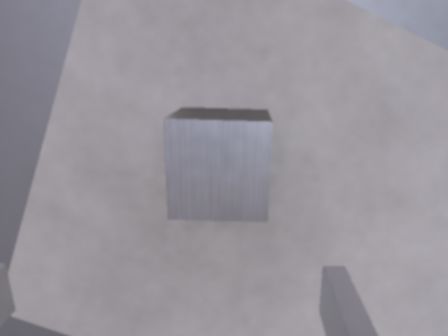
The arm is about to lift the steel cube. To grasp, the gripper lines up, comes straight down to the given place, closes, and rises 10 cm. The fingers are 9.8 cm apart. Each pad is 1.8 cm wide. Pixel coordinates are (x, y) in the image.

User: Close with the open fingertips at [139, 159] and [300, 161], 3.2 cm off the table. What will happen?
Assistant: It's held firmly, and lifts cleanly.
